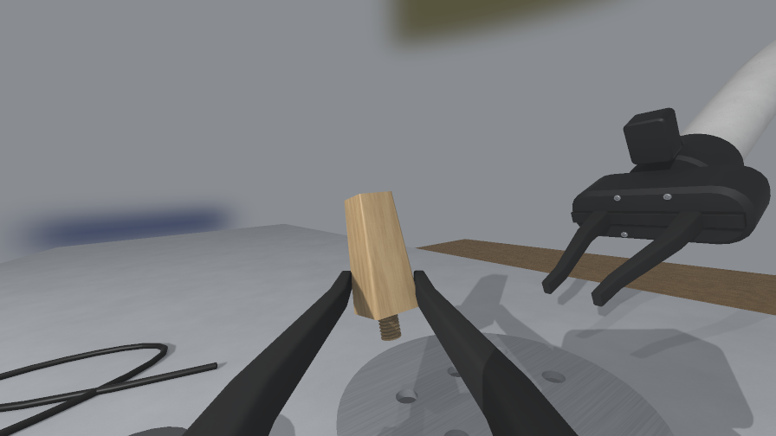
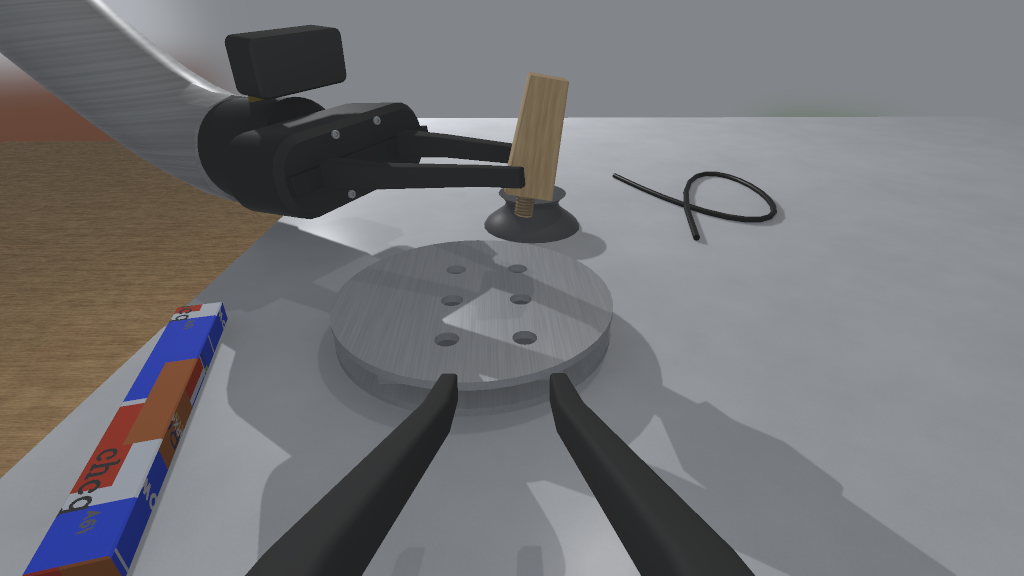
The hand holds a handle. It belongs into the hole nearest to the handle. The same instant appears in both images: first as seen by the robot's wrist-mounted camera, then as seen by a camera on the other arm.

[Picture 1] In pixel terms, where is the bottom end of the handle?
[391, 337]

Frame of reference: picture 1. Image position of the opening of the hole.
[406, 396]

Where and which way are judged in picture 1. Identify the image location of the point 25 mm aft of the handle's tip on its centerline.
[382, 284]

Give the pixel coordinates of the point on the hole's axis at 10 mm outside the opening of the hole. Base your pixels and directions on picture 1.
[405, 376]

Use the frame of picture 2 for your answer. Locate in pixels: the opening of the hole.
[517, 268]

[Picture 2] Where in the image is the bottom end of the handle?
[523, 214]

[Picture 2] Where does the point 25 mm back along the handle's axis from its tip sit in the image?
[531, 167]

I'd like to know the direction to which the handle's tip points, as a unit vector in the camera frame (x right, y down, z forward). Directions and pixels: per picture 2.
[-0.16, 0.88, 0.45]

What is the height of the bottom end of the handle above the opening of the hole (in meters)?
0.0294

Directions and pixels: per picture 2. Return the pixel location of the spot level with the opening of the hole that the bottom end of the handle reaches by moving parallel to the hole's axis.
[522, 264]

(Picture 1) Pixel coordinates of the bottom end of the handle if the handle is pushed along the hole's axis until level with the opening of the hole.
[395, 396]

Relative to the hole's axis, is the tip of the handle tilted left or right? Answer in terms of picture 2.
left

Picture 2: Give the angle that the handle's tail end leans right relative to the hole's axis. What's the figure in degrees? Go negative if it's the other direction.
9

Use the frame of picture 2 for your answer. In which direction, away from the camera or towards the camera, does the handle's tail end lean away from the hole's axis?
away

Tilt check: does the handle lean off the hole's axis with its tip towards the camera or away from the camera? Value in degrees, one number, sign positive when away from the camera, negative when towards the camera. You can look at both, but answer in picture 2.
-2

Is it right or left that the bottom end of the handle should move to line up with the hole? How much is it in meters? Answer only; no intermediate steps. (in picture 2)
0.0027 m left

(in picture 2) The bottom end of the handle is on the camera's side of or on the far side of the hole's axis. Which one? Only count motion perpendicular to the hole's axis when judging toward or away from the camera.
far side

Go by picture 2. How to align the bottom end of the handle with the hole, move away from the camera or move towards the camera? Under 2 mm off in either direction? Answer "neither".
towards
